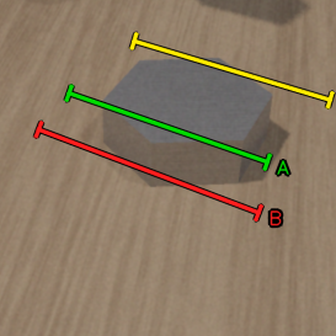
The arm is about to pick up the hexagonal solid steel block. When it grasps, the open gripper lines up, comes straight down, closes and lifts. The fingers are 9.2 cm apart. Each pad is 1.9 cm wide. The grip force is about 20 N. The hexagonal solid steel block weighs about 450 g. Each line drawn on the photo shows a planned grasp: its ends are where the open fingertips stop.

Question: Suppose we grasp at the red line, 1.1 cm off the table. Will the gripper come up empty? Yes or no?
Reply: Yes
